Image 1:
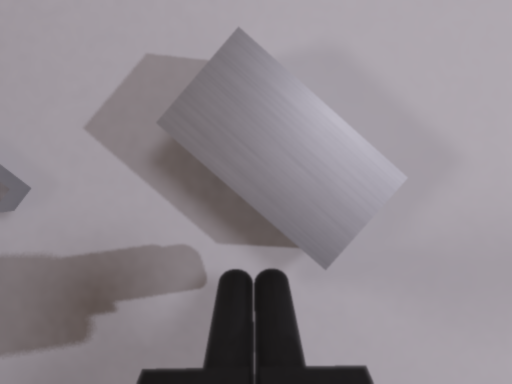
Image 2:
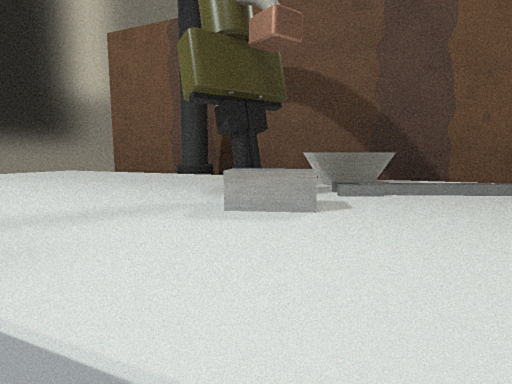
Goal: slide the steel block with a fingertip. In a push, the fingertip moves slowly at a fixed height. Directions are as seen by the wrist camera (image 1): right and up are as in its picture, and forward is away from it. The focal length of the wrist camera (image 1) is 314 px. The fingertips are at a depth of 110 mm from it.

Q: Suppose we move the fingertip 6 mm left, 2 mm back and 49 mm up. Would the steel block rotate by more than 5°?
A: Yes.

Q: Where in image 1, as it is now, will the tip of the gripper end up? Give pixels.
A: (236, 150)

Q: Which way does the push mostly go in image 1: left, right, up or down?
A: up

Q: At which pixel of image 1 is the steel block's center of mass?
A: (278, 154)
